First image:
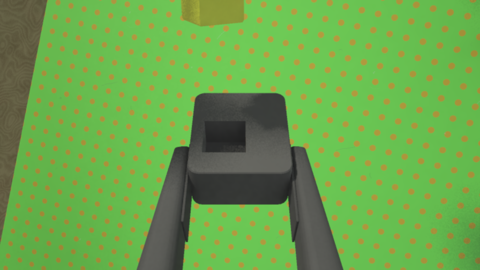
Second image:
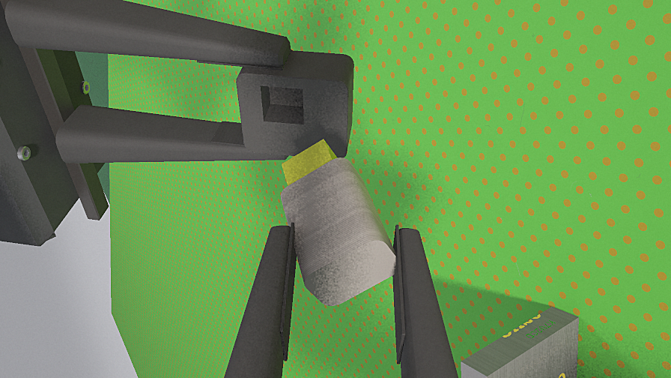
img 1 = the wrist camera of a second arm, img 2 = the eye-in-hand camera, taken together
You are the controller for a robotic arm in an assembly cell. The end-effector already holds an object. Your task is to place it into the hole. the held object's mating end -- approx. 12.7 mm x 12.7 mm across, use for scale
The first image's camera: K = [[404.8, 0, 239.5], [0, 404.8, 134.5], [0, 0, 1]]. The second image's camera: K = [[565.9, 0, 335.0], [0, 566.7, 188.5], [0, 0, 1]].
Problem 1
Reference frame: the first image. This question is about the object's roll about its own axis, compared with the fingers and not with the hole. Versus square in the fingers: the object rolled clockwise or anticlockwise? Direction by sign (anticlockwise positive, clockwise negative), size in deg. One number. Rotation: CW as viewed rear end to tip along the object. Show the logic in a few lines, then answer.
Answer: Across its tip, its midline runs from (191, 22) to (232, 19)
Square in the fingers, that would run from (190, 21) to (234, 20)
So it's rolled about 28° anticlockwise
=> 28
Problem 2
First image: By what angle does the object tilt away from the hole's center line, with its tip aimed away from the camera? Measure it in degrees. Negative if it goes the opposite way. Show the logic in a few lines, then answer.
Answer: If it were straight, the object would be seen about 59° from end-on
It's seen about 81° from end-on
Its rear end leans 81 - 59 = 22° further from the camera, so its tip points nearer to the camera
=> -22
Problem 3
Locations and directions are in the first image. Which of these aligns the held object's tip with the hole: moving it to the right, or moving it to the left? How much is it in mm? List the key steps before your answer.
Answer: Tip at (212, 21), hole at (224, 136)
Gap along the axis ≈ 30.6 mm
Pushed straight in, it lands at (217, 103)
Its miss has a component of 5.7 px to the left
Scale that way ≈ 3.16 px/mm
Offset = 5.7 / 3.16 = 1.8 mm
=> right, 1.8 mm
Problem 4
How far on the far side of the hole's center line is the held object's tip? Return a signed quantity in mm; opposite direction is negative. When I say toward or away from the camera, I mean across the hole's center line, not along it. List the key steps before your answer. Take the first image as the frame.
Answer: The first image: tip at (212, 21), hole at (224, 136)
The second image: tip at (314, 165), hole at (282, 105)
Let g be the gap along the axis, d the offset away from the first image's camera, and s the offset to the right in the first image
s ≈ -1.8 mm
In the first image it looks 31.7 mm out along the axis: 0.68 g + 0.73 d + 0.01 s = 31.7
In the second image it looks 11.8 mm out along the axis: 0.59 g - 0.32 d + 0.74 s = 11.8
Solving: g = 30.4 mm, d = 15.1 mm
=> 15.1
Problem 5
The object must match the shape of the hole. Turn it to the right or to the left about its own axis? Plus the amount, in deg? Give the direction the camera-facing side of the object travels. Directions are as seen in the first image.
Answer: left, 28°
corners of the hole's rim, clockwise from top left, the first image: (204, 121), (245, 121), (245, 152), (201, 152)
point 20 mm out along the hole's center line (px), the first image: (222, 85)
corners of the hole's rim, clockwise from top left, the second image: (260, 85), (302, 89), (304, 124), (263, 121)
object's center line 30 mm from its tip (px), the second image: (343, 248)
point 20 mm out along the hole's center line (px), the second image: (268, 144)
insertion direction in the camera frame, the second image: [0.13, -0.66, 0.74]
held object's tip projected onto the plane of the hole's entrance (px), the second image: (329, 101)
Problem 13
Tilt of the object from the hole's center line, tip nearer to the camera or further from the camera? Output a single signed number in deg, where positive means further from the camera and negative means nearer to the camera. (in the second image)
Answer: 6
